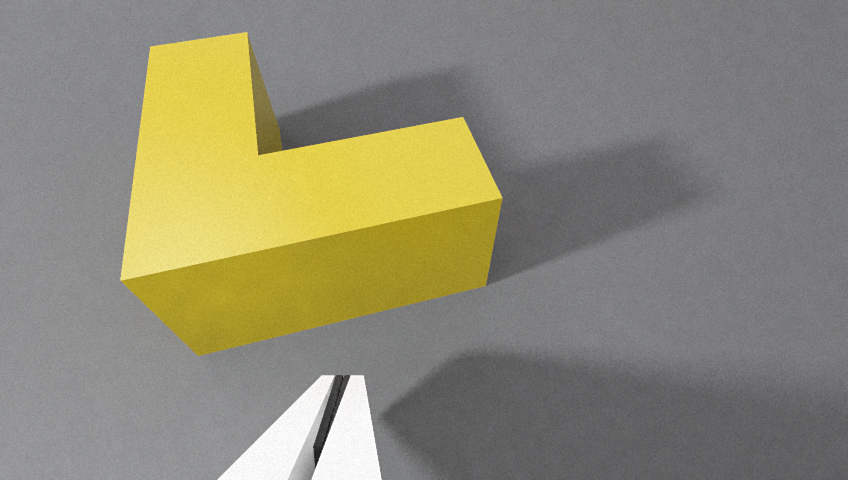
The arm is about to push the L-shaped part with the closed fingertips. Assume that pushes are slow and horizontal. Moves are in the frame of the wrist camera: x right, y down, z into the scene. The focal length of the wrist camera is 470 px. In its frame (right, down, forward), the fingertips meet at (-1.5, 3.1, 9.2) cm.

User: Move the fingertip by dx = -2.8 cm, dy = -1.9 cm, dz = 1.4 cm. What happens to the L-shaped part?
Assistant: It slides, and turns clockwise by about 15° (seen from above).

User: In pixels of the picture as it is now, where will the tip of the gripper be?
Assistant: (232, 294)
